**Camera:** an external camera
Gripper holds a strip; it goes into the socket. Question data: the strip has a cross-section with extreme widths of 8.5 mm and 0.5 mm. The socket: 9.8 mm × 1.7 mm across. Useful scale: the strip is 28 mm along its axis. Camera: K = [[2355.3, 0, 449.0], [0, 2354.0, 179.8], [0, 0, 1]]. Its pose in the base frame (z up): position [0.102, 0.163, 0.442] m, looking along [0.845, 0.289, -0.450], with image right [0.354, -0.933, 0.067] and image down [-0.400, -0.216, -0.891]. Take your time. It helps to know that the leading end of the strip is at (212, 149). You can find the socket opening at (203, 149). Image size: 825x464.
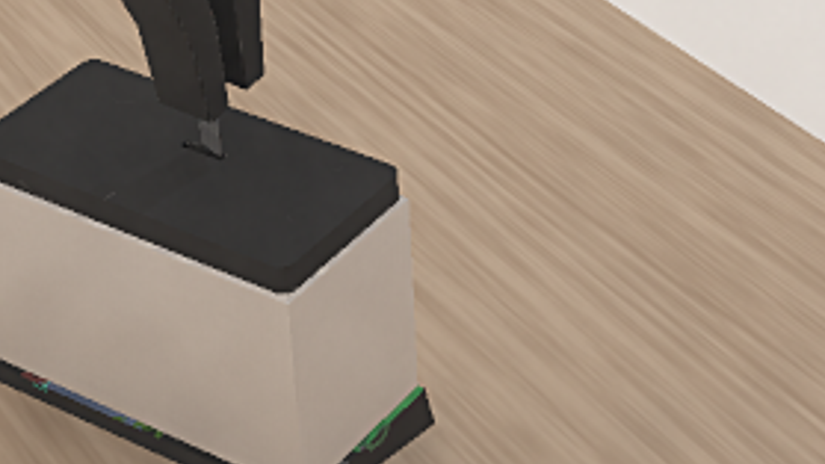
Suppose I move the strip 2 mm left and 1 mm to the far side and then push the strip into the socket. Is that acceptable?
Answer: Not yet. Swing the strip's rear end 11° to the near side, pivoting on its tip. Turn it 25° counterclockwise, as seen from its rear end. Then make that move, and guide it straight in.

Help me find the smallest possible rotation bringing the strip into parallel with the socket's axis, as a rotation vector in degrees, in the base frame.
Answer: [4, -11, 1]

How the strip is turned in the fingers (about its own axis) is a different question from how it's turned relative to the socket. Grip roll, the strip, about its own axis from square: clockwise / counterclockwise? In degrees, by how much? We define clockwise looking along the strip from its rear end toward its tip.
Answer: Can't tell exactly from this view: probably between 29° clockwise and 0°. A closer look or another angle would help.

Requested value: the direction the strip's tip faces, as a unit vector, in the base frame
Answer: [-0.02, -0.11, -0.99]

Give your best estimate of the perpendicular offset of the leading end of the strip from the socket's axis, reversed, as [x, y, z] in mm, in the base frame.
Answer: [0.3, 2.2, 0.0]

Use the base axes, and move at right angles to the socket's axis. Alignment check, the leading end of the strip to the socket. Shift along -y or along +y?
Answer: +y

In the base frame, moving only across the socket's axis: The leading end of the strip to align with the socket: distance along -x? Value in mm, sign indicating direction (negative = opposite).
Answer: 0
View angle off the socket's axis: 56°
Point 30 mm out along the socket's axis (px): (189, 19)
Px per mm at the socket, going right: 5.1
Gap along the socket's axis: 1 mm
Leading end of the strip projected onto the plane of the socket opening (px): (212, 152)
